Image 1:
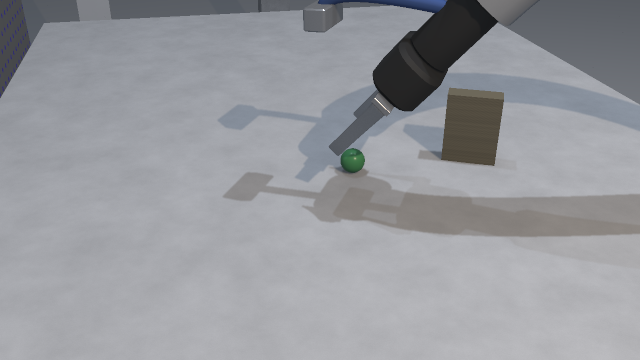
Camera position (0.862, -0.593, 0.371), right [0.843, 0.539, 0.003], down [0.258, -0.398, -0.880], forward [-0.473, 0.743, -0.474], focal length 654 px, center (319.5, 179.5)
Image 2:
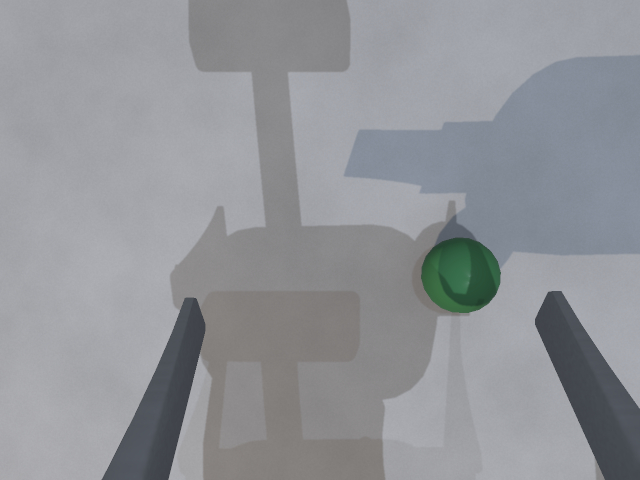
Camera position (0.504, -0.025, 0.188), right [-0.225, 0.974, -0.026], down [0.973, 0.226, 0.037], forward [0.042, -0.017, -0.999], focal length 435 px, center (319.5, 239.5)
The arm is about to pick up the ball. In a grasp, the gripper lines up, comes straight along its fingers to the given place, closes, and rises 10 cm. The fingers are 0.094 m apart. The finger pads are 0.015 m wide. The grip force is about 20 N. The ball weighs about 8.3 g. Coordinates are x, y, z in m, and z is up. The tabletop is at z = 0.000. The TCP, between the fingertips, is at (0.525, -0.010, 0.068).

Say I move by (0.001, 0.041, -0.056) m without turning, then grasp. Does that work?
No

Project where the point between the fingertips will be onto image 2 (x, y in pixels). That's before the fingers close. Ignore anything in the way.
(455, 308)

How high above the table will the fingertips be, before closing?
0.012 m

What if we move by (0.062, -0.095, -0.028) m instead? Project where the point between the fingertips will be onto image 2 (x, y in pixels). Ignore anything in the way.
(59, 401)

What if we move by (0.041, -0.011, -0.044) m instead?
(306, 382)

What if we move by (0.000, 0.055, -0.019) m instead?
(531, 336)

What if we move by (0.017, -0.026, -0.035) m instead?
(278, 319)

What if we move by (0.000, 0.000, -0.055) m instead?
(357, 282)

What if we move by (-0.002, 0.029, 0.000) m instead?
(474, 325)

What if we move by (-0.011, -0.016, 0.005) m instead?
(321, 259)
